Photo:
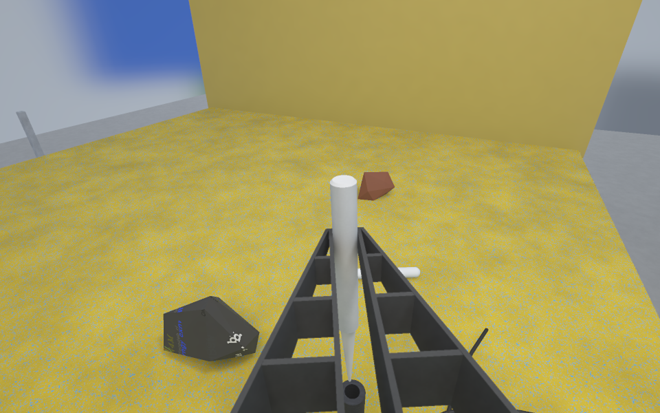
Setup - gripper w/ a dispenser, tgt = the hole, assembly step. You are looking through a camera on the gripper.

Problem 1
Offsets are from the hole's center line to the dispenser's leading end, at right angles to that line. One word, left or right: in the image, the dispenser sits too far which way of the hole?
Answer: left
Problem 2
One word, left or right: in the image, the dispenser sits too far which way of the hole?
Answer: left
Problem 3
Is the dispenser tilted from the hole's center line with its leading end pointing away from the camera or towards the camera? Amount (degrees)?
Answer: towards, 1 degree
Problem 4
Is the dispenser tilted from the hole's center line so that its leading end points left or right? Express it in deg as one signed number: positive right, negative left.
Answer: 2
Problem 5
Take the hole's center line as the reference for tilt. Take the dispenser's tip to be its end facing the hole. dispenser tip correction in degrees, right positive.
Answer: -2
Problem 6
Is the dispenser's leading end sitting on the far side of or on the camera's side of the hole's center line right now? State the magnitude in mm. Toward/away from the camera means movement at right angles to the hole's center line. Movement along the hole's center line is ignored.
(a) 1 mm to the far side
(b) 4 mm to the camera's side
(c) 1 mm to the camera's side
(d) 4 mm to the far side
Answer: a
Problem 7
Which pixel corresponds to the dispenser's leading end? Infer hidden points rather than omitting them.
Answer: [349, 380]
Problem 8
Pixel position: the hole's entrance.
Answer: [352, 391]
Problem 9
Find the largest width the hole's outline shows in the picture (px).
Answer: 16 px
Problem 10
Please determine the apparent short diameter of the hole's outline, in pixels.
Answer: 15 px
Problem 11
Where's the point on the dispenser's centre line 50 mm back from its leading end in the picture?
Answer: [347, 310]
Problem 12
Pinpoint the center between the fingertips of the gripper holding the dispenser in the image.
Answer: [344, 236]
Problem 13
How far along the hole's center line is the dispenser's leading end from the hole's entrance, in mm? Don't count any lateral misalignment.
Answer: 7 mm
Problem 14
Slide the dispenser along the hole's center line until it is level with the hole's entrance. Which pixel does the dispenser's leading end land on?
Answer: [349, 388]
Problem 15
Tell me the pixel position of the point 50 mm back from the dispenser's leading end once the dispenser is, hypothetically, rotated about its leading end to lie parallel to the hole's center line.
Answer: [351, 312]
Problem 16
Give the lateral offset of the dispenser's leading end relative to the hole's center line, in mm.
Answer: 2 mm
